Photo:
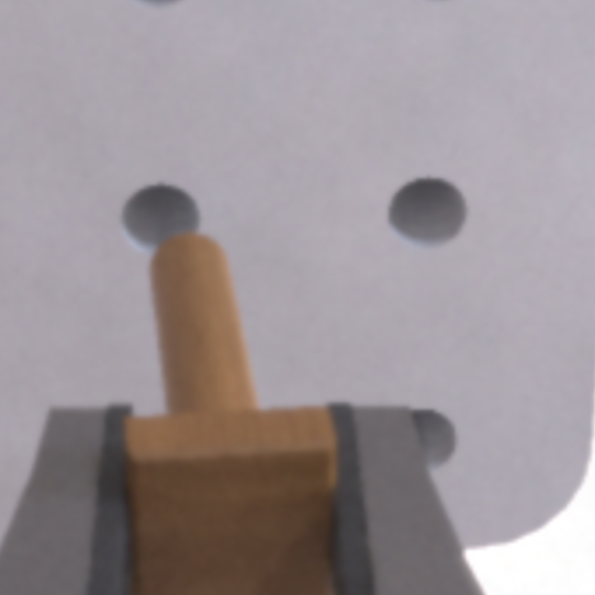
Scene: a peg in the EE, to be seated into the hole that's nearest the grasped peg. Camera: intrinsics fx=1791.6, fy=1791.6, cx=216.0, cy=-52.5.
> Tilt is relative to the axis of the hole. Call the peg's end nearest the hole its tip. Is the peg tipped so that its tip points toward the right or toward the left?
Its tip points toward the left.
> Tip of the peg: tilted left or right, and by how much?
Left by 3°
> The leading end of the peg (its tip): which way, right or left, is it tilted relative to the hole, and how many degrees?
Left, 3°
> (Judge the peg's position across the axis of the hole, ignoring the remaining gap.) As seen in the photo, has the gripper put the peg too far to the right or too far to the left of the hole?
It has put it too far to the right.
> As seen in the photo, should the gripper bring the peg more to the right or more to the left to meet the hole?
It should bring it more to the left.
